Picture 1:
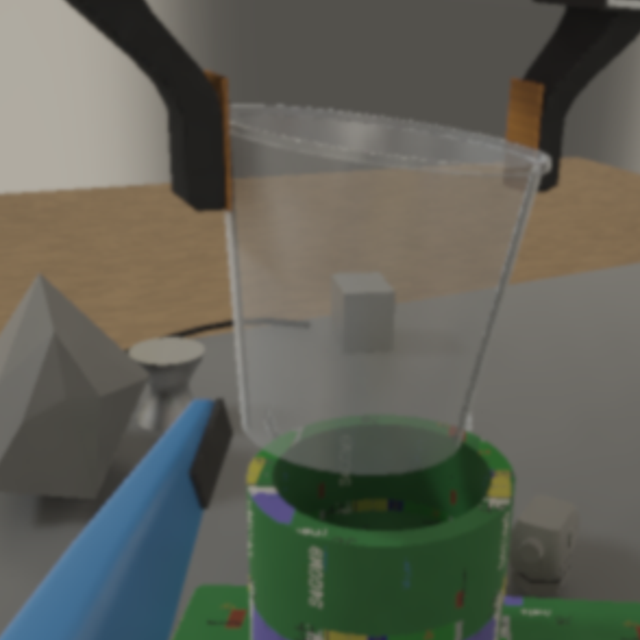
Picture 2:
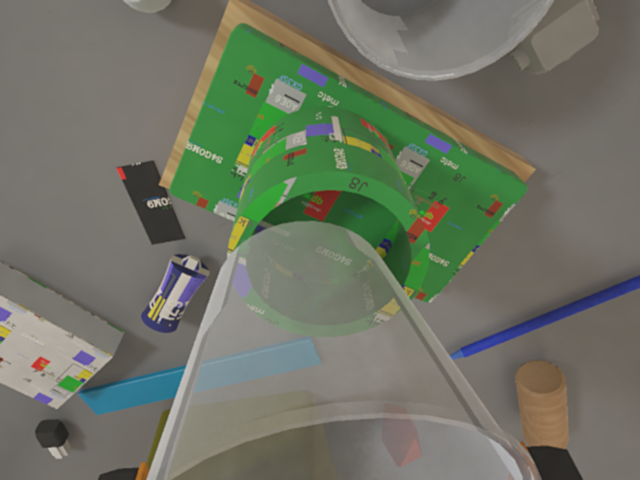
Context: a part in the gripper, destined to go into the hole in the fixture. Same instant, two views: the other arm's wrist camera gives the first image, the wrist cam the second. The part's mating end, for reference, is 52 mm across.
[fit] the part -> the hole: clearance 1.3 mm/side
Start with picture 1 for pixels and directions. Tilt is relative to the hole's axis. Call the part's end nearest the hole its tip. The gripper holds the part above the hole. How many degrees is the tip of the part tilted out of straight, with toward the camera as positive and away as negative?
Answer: +3°
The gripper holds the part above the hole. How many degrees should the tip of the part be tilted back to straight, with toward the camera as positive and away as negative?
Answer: -3°
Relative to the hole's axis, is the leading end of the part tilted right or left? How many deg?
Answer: Left, 4°
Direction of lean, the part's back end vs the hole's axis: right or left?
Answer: Right
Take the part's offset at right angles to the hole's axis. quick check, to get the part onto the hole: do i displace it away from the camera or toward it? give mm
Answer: away from the camera, 4.0 mm
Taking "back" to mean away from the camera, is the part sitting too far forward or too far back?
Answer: too far forward
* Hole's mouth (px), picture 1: [383, 472]
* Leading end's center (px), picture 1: [354, 424]
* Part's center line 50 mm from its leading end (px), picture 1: [376, 219]
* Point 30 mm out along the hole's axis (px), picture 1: [388, 361]
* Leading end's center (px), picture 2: [302, 295]
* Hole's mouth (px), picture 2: [328, 264]
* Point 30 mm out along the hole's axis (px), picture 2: [334, 328]
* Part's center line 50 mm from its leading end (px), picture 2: [324, 448]
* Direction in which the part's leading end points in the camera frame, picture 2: [-0.11, -0.53, 0.84]
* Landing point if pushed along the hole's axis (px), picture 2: [302, 266]
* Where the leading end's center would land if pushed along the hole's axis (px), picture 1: [352, 479]
